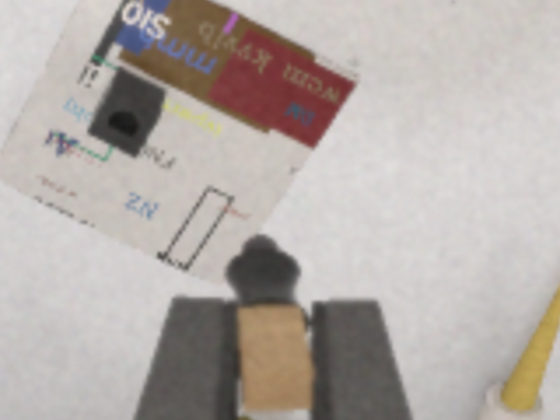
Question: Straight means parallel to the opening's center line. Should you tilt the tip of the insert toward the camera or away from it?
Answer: toward
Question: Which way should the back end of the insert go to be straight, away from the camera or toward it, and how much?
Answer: Away from the camera, 6 degrees.
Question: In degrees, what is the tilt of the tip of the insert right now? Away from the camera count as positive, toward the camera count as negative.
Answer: +6°
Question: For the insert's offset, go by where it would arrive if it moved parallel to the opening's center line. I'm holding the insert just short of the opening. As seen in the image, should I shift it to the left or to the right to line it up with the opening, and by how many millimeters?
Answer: To the left, 23.6 mm
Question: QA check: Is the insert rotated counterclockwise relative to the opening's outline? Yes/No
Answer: Yes
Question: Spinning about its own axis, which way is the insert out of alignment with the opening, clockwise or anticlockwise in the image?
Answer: It's out anticlockwise.
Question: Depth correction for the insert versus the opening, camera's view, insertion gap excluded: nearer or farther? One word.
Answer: farther
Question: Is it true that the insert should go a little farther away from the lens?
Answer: Yes
